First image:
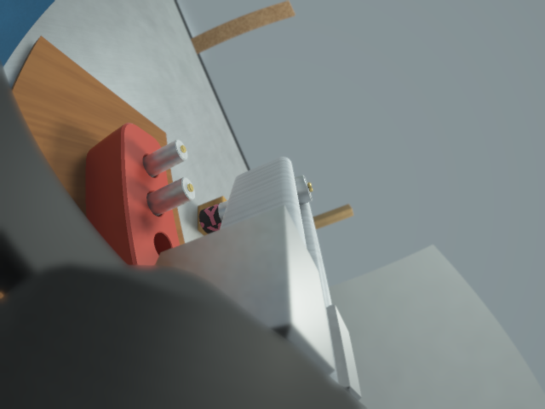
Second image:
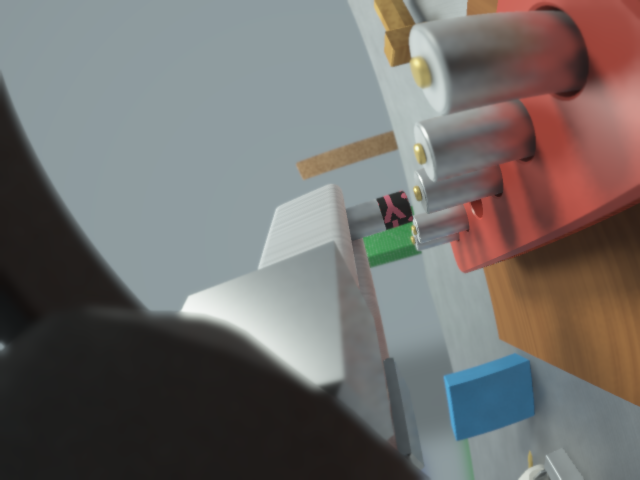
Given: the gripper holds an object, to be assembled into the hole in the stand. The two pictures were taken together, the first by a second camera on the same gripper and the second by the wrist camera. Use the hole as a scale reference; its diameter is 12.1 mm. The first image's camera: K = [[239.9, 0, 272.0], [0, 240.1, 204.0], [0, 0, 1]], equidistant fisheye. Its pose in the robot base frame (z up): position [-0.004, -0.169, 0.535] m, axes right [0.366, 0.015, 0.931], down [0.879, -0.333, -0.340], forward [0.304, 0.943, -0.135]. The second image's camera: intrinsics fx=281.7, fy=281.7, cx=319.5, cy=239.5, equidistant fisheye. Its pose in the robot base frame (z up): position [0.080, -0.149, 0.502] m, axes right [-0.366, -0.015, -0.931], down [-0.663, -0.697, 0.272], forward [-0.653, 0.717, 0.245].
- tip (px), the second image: [408, 205]
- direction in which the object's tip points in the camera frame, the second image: [0.93, -0.30, -0.19]
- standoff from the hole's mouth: 20 mm
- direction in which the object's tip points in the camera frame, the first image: [-0.93, 0.31, 0.18]
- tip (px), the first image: [205, 222]
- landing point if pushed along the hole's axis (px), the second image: [465, 189]
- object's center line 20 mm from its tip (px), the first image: [249, 207]
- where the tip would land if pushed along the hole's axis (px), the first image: [168, 235]
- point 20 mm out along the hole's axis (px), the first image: [202, 231]
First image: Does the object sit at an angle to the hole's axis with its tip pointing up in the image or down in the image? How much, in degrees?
1.9 degrees up
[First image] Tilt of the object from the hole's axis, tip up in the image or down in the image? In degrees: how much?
1.9 degrees up
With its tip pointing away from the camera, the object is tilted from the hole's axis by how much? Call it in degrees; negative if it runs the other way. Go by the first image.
2.7
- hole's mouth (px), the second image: [473, 198]
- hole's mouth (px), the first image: [163, 245]
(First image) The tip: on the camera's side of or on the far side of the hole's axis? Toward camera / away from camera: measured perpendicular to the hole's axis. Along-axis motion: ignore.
far side
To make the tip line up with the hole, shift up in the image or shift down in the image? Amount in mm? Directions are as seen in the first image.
3 mm down
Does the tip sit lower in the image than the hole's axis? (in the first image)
no
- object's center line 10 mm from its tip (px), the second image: [378, 215]
